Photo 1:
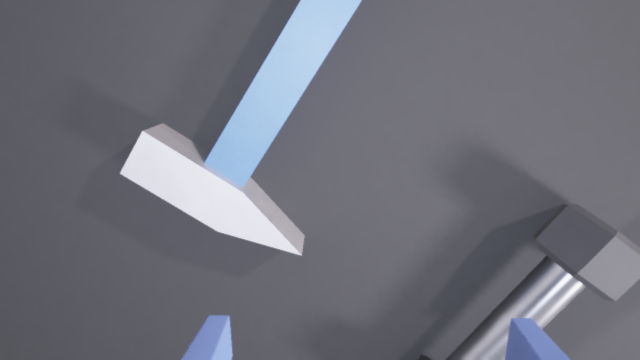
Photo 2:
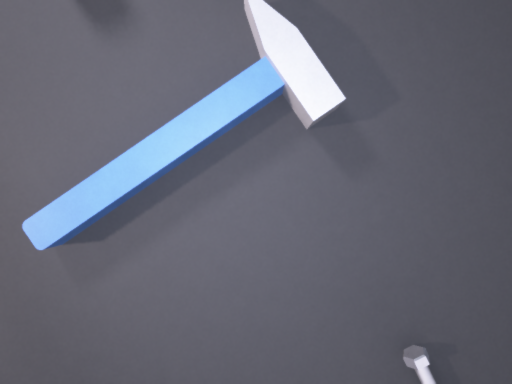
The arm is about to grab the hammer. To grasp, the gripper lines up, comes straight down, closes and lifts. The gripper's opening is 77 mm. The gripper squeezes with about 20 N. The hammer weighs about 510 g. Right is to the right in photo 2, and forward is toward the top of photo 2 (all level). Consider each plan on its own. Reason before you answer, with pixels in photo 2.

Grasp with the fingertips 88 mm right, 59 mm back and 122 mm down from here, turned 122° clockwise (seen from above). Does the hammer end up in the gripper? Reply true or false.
Open fingertips: (273, 132) and (358, 71)
Their height above the table: 10 mm
Way in: clear.
The fingers overlap it by 16 mm from their tips.
Width at the pads: 26 mm
Once gripped, the pads press on it head-on.
Weight: about 510 g
Center of mass: (276, 78), 33 mm horizontally from the middle of where it's gripped
The pads can hold that.
Answer: true

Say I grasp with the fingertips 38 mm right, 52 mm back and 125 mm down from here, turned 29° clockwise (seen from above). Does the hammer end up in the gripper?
Open fingertips: (216, 53) and (281, 133)
Their height above the table: 8 mm
Way in: clear.
The fingers overlap it by 12 mm from their tips.
Width at the pads: 24 mm
Once gripped, the pads press on it about 5° from head-on.
Weight: about 510 g
Center of mass: (276, 78), 22 mm horizontally from the middle of where it's gripped
The pads can hold that.
Answer: Yes.
